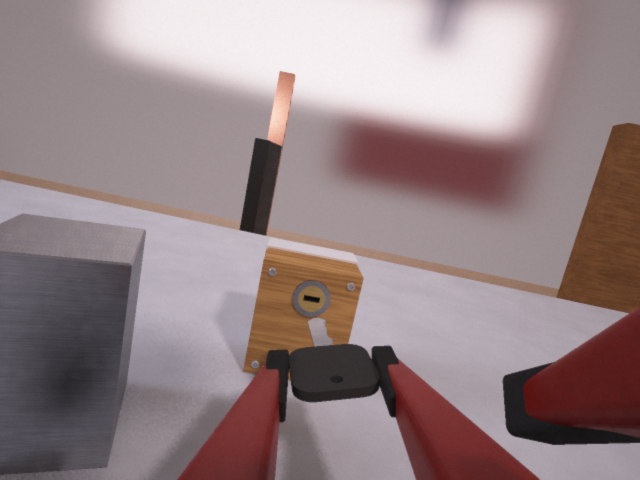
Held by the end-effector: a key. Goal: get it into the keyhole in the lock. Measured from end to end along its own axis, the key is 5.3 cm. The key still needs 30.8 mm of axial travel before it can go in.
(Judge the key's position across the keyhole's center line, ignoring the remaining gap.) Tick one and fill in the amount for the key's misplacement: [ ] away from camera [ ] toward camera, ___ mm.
Toward camera, 1.3 mm
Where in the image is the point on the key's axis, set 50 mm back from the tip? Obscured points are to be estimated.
x=338, y=389
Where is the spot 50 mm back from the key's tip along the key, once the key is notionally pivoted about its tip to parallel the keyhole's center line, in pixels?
x=321, y=386
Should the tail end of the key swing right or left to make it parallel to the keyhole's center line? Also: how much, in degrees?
left, 5.6 deg
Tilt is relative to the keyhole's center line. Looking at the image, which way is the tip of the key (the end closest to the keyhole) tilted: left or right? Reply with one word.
left
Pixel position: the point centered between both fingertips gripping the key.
x=330, y=356
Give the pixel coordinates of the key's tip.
x=316, y=320
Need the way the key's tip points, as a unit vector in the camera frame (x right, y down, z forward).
[-0.14, -0.21, 0.97]
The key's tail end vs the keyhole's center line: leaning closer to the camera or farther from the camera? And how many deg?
farther, 1.8 deg
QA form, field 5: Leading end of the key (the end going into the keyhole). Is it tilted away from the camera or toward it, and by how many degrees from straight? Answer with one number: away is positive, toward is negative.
-1.8°
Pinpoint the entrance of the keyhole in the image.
x=311, y=299
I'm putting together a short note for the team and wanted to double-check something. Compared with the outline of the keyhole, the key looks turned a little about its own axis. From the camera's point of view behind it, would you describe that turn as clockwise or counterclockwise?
Counterclockwise
